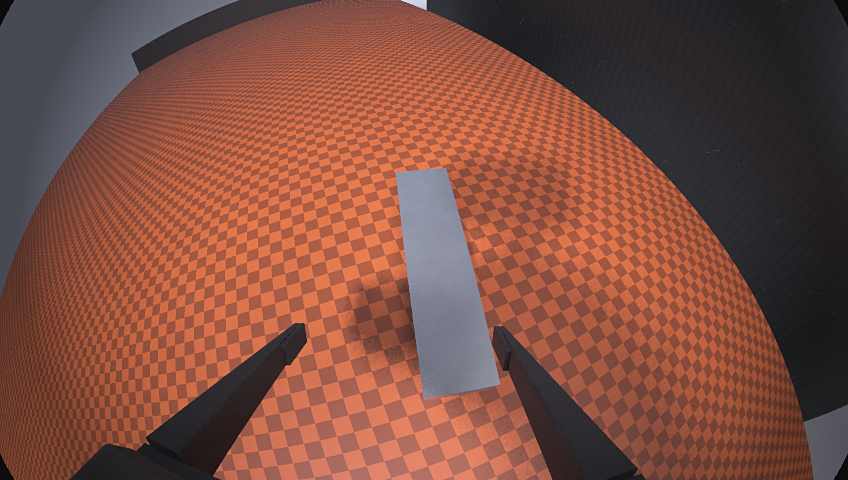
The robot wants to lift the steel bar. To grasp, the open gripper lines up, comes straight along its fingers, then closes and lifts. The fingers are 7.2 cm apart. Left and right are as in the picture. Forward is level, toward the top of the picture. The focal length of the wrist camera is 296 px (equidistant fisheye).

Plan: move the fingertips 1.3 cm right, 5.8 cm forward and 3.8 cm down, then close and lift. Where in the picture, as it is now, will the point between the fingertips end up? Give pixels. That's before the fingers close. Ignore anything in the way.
(429, 258)

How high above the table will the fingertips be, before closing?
0.9 cm

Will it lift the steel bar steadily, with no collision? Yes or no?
Yes
